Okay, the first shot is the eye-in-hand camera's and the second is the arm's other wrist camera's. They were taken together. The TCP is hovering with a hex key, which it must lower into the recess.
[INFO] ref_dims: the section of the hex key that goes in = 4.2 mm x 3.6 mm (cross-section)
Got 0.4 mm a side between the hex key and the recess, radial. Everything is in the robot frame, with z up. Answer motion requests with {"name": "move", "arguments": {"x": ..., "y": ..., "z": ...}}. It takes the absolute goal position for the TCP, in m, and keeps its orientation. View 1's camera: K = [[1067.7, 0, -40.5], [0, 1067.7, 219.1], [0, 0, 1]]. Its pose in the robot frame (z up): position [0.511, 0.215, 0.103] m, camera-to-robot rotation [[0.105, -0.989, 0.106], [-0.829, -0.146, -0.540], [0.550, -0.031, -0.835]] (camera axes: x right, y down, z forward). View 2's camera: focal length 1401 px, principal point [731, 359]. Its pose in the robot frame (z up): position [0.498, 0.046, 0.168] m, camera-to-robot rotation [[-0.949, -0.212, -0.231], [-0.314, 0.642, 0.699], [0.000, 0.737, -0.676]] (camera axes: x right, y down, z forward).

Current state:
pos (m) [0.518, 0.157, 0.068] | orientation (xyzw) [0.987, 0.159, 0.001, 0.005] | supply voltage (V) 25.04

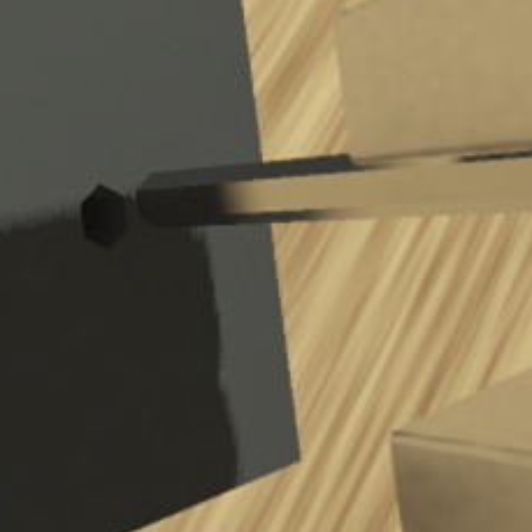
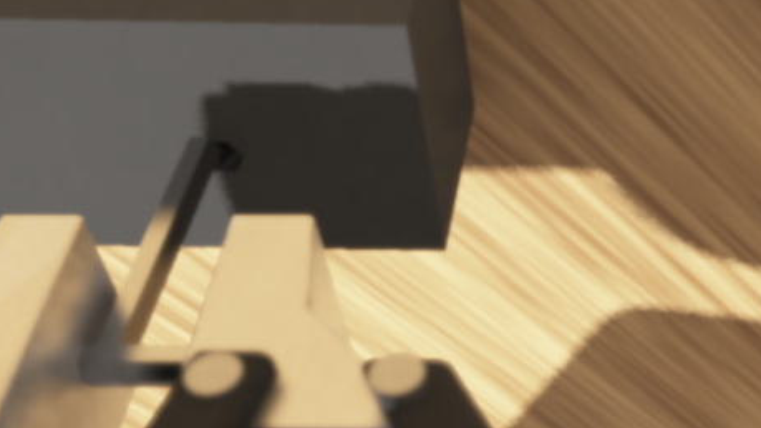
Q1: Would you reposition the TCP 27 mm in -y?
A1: {"name": "move", "arguments": {"x": 0.518, "y": 0.130, "z": 0.068}}

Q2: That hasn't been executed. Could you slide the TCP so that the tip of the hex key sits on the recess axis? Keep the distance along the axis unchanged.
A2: {"name": "move", "arguments": {"x": 0.516, "y": 0.160, "z": 0.068}}
